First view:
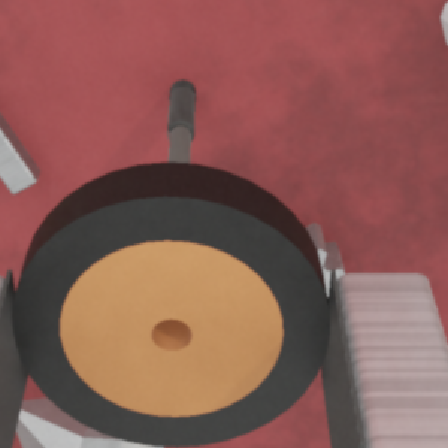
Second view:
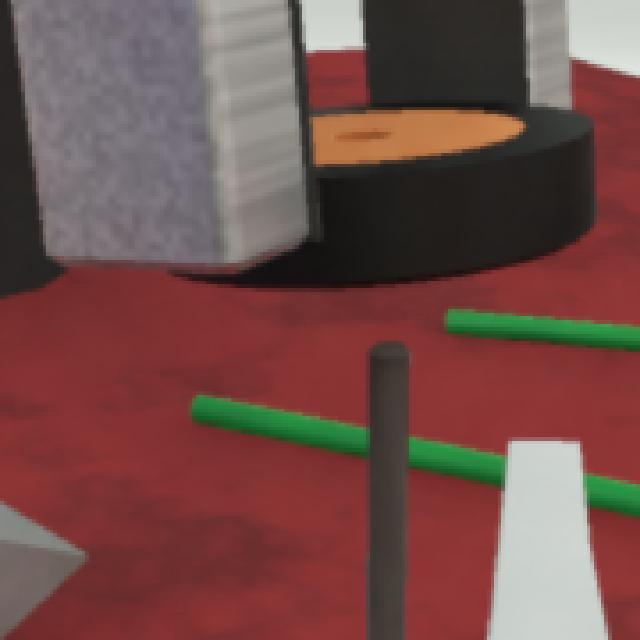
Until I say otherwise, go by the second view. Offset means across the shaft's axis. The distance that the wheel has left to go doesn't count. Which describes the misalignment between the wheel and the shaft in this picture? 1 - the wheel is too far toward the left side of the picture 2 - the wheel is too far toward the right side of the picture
1
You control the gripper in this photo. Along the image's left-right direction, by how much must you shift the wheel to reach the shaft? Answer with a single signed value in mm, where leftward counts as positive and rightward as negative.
-2.0 mm
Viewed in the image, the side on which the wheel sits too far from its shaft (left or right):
Left
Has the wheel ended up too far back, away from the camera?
Yes
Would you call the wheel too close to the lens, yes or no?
No
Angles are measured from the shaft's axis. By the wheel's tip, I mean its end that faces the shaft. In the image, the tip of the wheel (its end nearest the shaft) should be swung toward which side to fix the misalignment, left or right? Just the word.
left
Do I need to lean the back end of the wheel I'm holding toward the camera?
Yes.
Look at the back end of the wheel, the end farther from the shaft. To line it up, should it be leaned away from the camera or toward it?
Toward it
